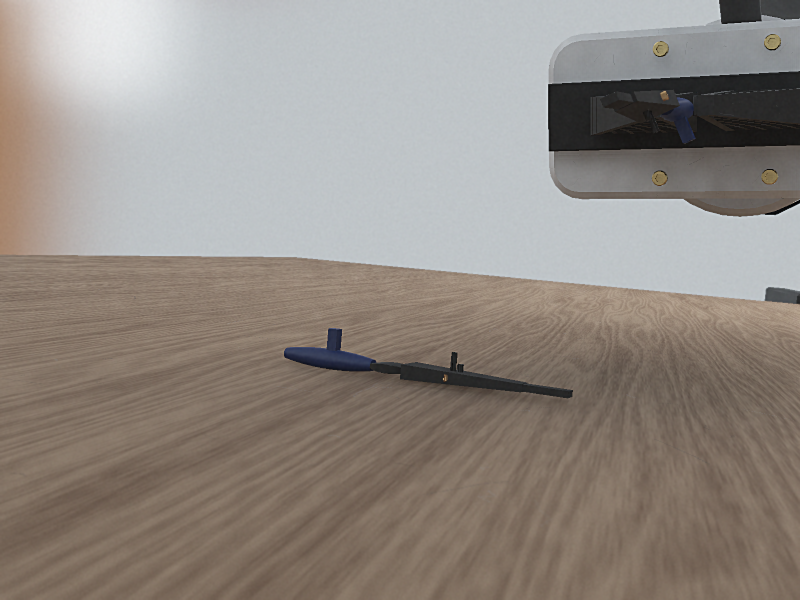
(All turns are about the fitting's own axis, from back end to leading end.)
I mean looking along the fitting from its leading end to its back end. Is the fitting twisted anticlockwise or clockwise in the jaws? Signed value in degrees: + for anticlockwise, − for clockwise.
23
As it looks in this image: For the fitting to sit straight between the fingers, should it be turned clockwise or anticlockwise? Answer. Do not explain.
Clockwise
